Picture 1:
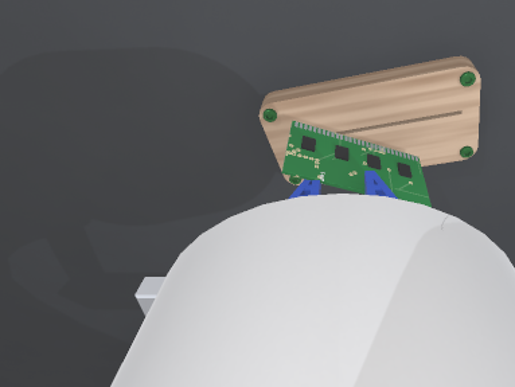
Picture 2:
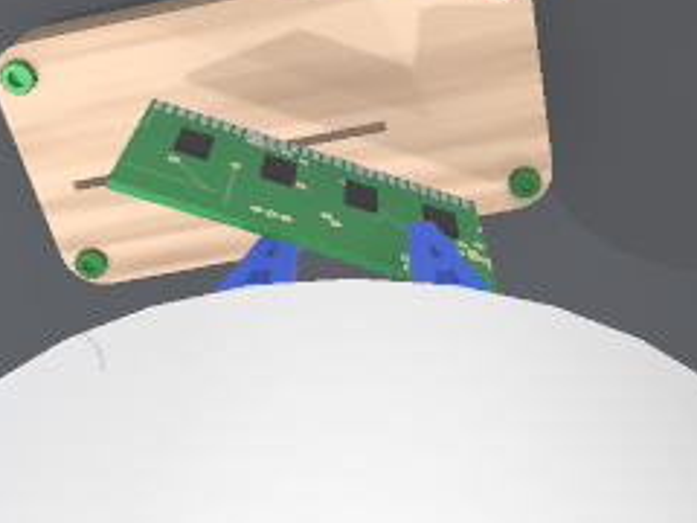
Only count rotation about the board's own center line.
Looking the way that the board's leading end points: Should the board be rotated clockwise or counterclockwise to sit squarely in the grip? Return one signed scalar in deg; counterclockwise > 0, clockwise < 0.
19

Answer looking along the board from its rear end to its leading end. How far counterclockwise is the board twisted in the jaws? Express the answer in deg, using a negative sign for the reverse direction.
-19
